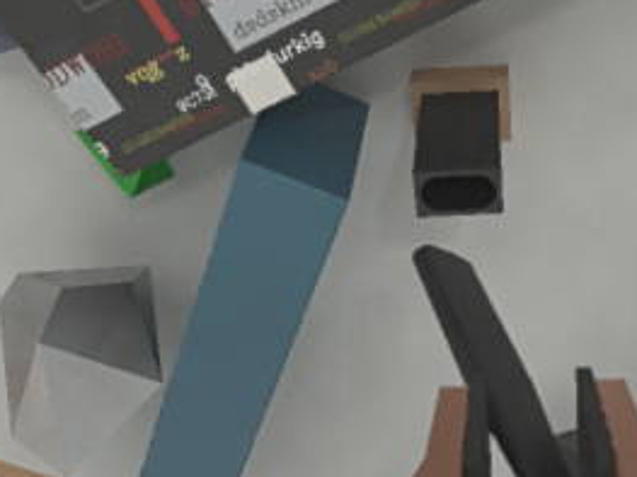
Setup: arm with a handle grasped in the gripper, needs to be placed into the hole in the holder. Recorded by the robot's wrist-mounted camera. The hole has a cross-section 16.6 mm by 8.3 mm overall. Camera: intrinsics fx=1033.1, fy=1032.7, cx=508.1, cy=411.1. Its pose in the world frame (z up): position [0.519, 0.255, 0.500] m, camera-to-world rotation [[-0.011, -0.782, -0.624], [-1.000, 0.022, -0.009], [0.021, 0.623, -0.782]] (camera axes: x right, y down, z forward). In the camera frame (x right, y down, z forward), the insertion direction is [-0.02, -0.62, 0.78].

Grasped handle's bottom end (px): [438, 254]
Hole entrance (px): [458, 193]
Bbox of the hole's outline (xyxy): [420, 174, 496, 211]
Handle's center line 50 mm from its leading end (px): [506, 397]
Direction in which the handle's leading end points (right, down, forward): [-0.27, -0.57, 0.78]
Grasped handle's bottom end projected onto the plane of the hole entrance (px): [442, 186]
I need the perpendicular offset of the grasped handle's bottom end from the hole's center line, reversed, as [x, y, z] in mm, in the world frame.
[-1.8, -3.3, 0.0]
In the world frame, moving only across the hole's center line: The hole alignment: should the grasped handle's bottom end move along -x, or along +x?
-x
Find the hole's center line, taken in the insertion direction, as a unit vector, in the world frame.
[0.00, 0.00, -1.00]
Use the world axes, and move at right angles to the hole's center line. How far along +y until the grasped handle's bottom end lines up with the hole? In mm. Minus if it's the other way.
-3.3
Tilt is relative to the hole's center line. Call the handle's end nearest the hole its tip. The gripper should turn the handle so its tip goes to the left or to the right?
So the tip goes to the right.
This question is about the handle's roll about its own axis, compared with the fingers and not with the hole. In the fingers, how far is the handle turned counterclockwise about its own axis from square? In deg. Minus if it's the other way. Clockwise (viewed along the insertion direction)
-30
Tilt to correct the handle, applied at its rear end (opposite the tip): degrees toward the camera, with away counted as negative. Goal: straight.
-3°
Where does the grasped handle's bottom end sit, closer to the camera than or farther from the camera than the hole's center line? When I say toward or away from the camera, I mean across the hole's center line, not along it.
Closer
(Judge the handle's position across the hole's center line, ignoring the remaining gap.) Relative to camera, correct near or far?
Far
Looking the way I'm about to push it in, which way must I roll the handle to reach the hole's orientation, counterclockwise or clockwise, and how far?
Counterclockwise, 31°.
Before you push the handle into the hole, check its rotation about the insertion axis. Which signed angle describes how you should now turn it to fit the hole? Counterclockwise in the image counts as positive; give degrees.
+31°
